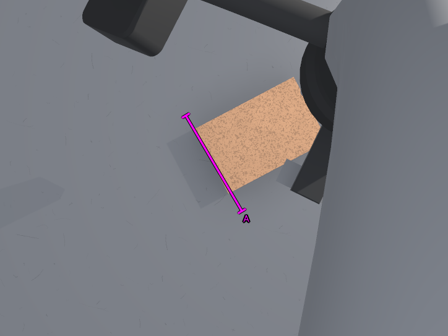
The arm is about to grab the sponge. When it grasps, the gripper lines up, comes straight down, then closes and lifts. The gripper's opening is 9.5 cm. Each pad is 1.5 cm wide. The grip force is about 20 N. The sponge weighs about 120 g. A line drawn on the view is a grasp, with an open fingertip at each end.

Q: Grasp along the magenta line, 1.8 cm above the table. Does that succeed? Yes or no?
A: Yes
